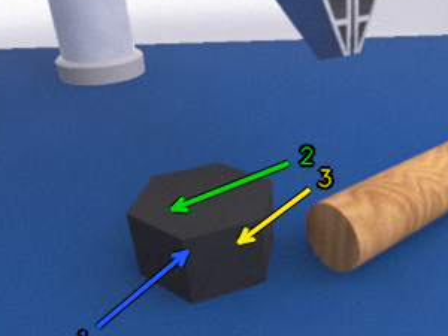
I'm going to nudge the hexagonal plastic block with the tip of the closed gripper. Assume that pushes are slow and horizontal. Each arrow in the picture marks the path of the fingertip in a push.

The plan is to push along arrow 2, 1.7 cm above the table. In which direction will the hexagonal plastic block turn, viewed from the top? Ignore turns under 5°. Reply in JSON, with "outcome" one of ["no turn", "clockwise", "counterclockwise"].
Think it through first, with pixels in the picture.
The push goes from (287, 163) to (173, 208).
In the picture, it goes mostly left.
The center of mass is at (206, 227).
The push's line passes above the center of mass.
Pushing left, above the center of mass, turns it counterclockwise.
Answer: {"outcome": "counterclockwise"}
